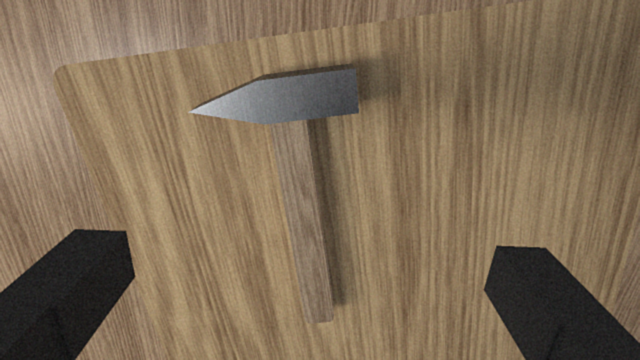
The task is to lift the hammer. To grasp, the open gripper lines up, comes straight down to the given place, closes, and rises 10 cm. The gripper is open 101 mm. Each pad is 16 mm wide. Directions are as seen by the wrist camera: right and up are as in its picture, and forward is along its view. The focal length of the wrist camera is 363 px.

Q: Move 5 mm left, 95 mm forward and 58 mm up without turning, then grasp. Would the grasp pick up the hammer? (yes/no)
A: no

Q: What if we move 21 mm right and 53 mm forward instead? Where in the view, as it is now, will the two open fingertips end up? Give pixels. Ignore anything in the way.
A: (245, 228) and (481, 237)
